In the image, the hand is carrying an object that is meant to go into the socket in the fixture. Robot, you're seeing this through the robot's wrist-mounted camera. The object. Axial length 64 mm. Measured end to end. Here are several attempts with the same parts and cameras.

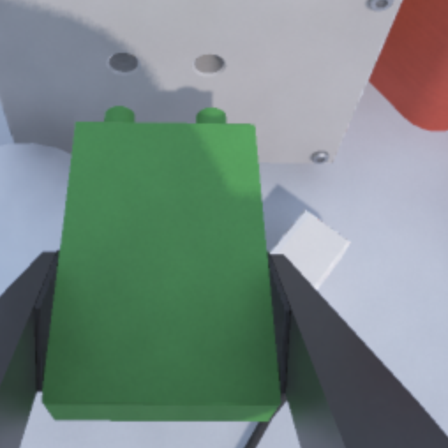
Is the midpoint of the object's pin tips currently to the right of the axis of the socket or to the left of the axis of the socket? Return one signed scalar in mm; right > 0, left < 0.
0.0

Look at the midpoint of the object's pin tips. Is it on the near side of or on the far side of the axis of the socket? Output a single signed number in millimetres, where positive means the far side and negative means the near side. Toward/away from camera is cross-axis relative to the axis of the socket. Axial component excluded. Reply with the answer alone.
0.0

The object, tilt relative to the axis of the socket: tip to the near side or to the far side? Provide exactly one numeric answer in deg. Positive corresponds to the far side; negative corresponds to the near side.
0

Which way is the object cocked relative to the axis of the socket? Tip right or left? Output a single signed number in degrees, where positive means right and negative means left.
0

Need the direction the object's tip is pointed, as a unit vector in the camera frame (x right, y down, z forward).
[0.00, -0.80, 0.60]

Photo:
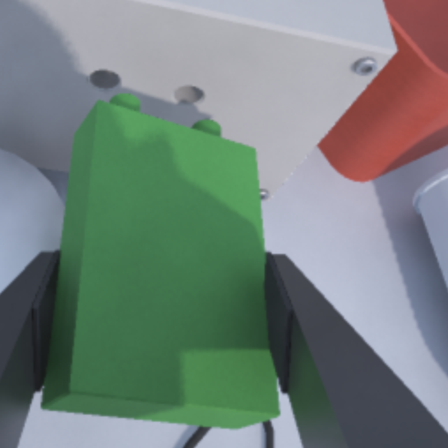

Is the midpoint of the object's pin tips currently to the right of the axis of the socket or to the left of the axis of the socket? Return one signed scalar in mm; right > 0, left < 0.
+5.0

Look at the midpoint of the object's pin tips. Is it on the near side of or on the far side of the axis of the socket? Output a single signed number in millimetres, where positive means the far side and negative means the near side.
-2.8

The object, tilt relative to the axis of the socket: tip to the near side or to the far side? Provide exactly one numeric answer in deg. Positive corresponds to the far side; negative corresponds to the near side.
0

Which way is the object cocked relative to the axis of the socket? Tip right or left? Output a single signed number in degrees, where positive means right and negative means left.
0

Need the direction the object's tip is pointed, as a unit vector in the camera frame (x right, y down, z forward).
[0.00, -0.80, 0.60]
